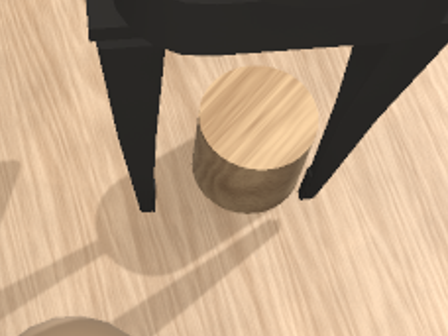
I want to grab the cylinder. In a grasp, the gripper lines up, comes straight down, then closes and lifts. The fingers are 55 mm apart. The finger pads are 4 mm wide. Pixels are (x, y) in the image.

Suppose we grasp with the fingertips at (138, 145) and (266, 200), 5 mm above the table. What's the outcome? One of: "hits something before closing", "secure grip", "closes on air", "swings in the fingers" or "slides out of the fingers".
hits something before closing
